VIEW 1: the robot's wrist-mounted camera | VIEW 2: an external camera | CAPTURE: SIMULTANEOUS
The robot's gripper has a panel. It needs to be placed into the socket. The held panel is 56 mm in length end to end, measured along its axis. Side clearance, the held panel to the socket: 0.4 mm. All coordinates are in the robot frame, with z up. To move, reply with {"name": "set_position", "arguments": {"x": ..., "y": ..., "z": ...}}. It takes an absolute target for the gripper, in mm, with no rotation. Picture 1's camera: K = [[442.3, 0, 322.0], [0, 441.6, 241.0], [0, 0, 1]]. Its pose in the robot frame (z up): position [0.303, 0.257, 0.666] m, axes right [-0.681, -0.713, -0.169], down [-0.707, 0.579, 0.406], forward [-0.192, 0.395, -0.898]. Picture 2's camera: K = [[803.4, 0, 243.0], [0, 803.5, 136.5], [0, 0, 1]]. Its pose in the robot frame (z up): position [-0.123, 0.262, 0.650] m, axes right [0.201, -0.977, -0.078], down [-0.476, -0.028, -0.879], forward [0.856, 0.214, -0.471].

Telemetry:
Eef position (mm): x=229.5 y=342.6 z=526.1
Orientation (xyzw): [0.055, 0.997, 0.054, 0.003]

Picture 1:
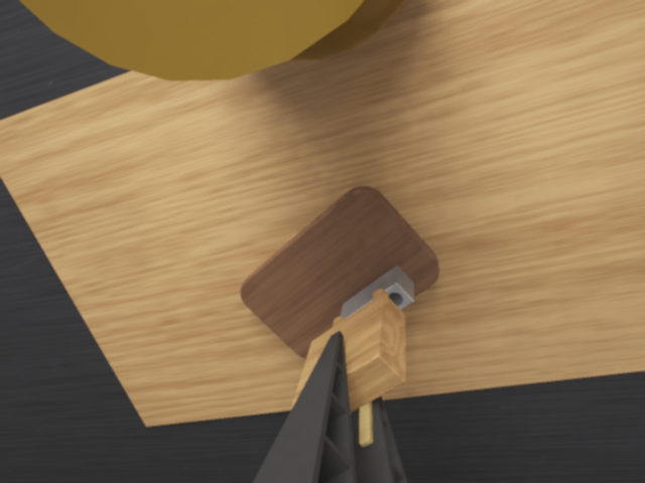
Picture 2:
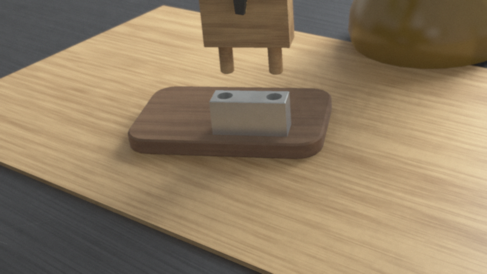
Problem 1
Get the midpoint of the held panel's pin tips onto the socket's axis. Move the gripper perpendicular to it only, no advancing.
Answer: {"name": "set_position", "arguments": {"x": 220.0, "y": 342.5, "z": 526.1}}
